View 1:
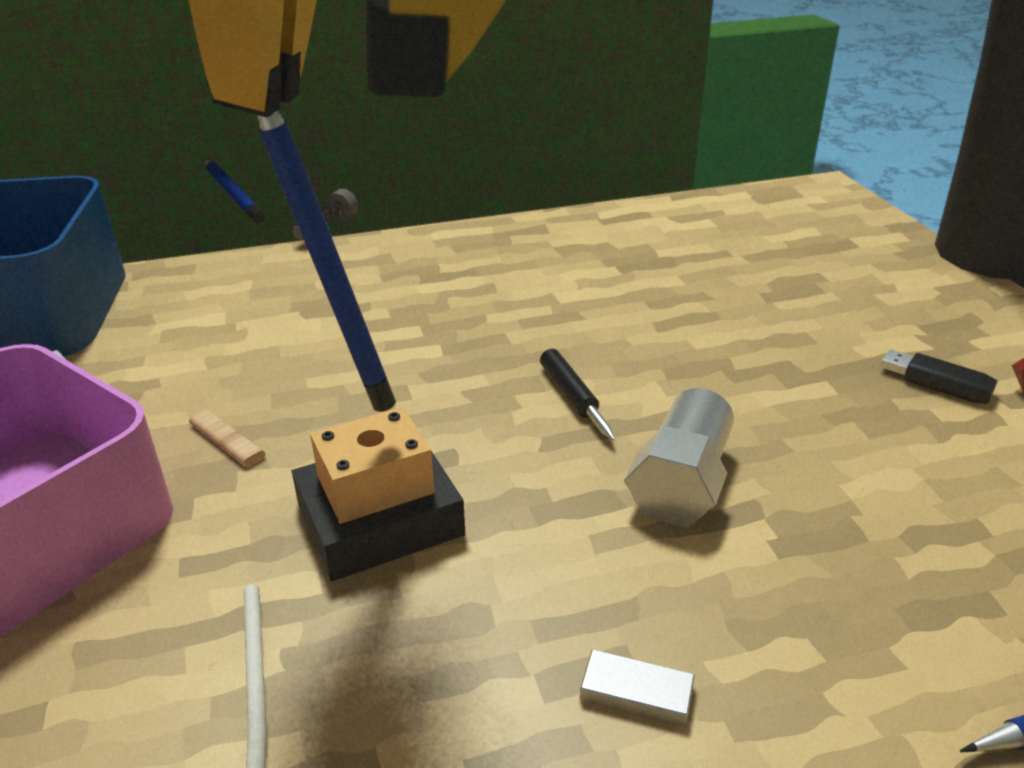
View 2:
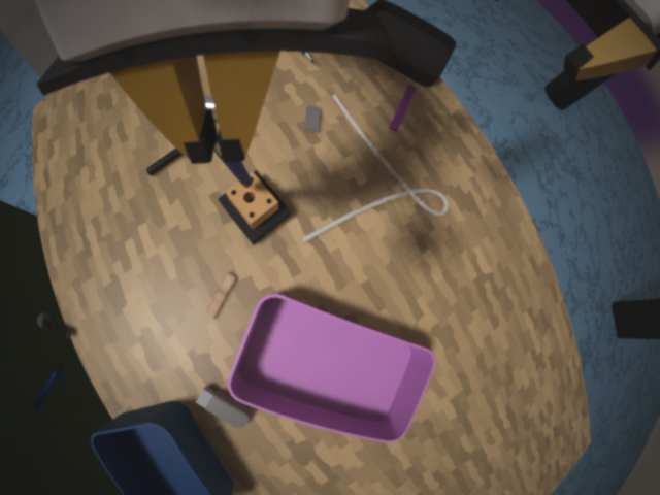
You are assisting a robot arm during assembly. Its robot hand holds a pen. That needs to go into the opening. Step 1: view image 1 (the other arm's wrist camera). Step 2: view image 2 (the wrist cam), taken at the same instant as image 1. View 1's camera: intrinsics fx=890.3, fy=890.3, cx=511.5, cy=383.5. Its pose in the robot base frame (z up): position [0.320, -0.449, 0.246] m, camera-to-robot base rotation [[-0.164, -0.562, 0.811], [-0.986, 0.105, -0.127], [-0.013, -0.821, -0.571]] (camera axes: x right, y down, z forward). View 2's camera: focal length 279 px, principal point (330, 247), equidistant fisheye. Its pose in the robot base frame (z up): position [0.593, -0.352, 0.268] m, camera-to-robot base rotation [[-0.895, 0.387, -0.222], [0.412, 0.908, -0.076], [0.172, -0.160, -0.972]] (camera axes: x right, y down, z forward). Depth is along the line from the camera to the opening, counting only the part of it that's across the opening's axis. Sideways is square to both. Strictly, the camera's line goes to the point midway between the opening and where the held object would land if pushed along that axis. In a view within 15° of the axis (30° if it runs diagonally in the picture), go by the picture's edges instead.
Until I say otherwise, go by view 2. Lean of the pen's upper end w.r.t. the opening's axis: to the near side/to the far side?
near side
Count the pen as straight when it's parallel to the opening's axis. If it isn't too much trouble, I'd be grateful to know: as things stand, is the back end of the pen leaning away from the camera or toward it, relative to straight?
Toward
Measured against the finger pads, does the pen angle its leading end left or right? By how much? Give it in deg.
left, 1 deg
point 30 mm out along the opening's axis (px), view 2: (245, 184)
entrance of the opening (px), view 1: (370, 438)
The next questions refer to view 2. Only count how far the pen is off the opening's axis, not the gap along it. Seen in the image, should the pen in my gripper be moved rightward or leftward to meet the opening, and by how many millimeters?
Leftward, 2.0 mm
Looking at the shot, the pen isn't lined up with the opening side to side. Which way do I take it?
Left
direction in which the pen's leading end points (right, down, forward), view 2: [-0.19, -0.08, 0.98]
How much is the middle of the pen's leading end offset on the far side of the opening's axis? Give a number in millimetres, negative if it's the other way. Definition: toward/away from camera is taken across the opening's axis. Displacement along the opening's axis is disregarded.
+7.0
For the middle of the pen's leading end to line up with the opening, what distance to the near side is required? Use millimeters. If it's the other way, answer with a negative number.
+7.0
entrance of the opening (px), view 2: (249, 197)
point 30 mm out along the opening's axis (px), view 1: (361, 371)
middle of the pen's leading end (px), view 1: (385, 406)
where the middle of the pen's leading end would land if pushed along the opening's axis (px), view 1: (389, 440)
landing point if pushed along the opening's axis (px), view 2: (249, 189)
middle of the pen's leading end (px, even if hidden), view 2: (247, 182)
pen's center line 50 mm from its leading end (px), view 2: (239, 171)
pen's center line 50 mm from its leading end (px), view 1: (337, 286)
